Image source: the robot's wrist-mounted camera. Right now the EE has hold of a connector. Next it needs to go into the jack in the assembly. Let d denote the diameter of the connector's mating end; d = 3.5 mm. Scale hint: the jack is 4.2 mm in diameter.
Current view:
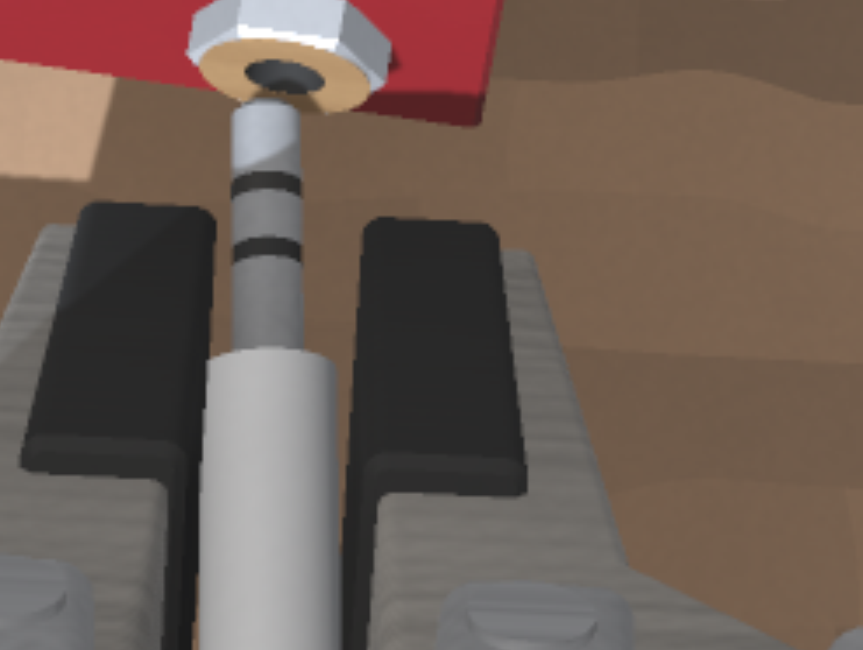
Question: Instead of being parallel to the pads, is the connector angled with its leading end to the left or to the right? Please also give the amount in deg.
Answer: 4° left

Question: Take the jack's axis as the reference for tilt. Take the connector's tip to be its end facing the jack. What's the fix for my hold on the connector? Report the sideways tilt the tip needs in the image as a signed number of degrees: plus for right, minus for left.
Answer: 9°

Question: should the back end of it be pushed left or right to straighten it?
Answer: left
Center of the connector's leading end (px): [266, 107]
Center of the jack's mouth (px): [284, 76]
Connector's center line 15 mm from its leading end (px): [268, 390]
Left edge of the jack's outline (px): [244, 69]
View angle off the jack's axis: 66°
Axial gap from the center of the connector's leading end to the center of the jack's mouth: 2 mm
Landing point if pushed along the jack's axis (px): [271, 77]
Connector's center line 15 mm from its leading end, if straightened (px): [218, 386]
